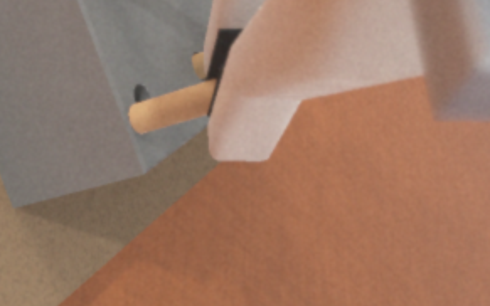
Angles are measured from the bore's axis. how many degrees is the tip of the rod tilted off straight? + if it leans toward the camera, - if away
-4°
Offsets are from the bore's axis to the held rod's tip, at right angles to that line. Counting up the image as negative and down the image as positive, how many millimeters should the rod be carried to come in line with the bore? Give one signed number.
-3 mm
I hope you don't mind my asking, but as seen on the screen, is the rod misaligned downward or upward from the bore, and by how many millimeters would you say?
Downward, 3 mm
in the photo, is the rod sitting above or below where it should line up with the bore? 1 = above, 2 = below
2
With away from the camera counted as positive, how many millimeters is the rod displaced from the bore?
-7 mm
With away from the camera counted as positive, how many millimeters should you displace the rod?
7 mm
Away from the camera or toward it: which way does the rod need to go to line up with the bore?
away
